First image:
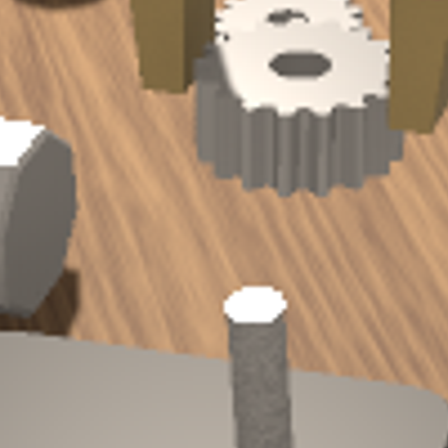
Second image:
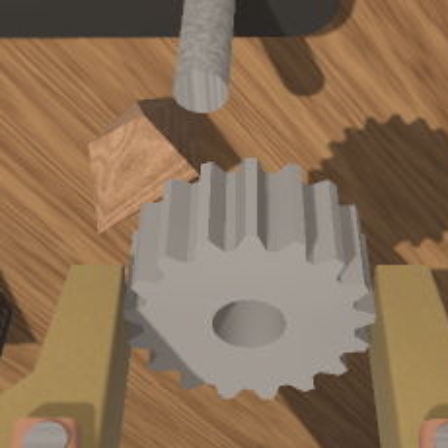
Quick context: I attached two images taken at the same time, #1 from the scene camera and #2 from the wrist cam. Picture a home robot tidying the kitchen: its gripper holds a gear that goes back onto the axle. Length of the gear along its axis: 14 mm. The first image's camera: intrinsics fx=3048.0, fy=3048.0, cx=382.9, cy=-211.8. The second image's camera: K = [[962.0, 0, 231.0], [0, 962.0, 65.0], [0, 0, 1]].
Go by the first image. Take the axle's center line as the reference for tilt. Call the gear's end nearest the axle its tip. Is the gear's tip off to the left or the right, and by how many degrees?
The left, 3°
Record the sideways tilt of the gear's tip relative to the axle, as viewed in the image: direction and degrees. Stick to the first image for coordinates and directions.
Left, 3°
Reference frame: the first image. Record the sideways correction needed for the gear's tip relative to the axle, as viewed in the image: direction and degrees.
Right, 3°
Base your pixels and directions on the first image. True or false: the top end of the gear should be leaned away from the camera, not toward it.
False
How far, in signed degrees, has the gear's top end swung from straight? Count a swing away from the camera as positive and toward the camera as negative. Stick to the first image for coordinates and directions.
+4°
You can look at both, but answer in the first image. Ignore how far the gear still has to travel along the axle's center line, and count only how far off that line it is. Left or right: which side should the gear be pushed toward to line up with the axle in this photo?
left
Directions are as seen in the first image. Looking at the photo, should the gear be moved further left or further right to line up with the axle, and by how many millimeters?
Further left, 8.4 mm
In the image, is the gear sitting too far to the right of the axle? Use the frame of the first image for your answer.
Yes
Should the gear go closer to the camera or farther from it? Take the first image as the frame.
Farther
